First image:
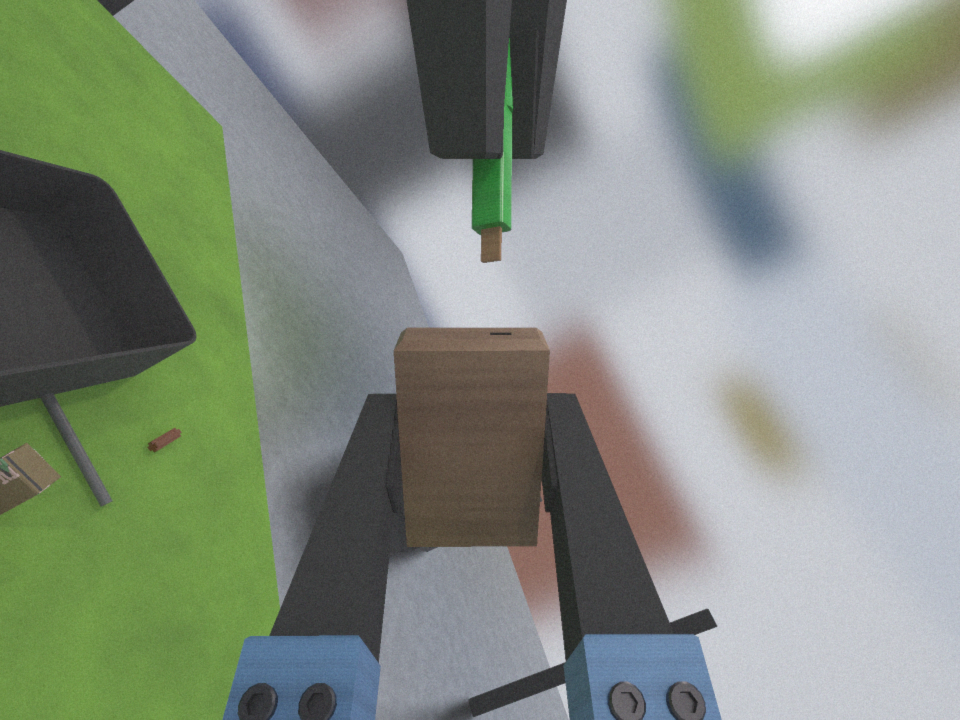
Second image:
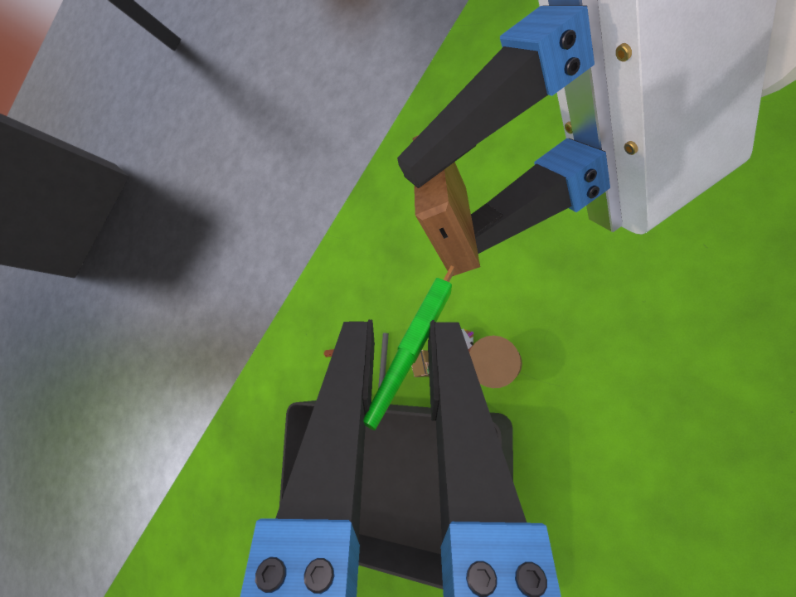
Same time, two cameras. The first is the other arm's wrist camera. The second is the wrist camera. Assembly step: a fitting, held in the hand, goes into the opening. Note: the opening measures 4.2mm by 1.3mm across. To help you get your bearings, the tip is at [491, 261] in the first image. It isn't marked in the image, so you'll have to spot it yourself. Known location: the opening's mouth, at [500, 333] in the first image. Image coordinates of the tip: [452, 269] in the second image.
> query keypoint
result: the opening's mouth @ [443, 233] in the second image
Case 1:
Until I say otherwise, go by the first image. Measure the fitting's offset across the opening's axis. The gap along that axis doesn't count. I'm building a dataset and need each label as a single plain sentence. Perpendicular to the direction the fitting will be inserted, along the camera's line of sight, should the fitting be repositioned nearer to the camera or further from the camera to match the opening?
It should be repositioned further from the camera.
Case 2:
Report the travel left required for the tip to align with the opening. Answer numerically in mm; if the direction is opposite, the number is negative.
-2.1
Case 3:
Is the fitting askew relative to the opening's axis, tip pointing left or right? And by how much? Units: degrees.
0°
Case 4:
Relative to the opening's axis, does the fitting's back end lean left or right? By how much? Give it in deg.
0°
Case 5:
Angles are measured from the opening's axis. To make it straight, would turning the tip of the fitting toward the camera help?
No
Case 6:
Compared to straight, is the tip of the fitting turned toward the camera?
Yes
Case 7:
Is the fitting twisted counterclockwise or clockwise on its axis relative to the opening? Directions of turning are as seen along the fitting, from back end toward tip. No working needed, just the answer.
Clockwise
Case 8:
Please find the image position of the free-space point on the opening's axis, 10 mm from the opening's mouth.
[501, 285]
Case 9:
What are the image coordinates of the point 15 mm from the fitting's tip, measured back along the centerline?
[491, 186]
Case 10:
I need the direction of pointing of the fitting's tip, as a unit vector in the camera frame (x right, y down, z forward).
[-0.02, 0.99, -0.12]
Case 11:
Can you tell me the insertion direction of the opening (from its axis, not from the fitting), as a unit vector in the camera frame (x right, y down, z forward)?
[0.00, 0.92, 0.39]
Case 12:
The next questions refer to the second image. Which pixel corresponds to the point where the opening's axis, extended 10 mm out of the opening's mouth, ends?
[445, 254]
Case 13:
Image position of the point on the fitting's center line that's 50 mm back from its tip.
[369, 423]
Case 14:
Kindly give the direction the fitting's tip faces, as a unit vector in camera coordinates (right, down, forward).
[0.47, -0.79, 0.40]
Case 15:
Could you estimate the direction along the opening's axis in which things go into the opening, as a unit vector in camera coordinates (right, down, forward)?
[0.02, -0.75, 0.66]
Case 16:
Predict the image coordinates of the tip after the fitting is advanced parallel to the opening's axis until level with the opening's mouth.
[448, 237]
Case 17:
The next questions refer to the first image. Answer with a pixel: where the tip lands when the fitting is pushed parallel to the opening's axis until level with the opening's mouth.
[490, 335]
